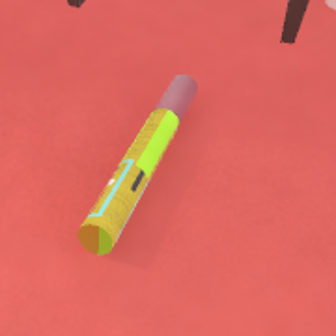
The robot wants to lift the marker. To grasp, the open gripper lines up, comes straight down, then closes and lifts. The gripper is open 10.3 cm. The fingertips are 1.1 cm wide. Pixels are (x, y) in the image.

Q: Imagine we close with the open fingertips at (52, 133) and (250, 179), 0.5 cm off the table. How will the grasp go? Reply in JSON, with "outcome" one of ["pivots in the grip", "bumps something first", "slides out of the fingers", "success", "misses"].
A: {"outcome": "success"}
